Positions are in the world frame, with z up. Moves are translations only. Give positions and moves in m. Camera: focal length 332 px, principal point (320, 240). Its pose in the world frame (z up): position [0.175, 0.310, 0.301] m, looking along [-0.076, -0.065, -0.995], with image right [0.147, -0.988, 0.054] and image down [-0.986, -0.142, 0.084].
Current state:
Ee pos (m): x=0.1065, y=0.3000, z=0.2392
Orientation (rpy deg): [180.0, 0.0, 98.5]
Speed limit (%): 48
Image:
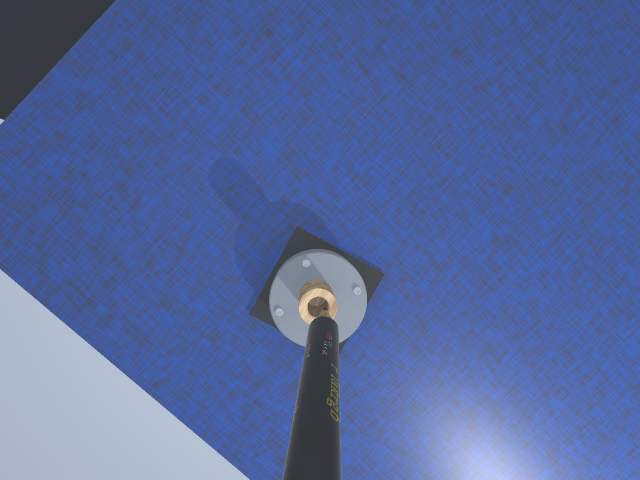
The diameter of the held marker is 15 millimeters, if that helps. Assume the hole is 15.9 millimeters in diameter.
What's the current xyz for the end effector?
x=0.1065, y=0.3000, z=0.2392
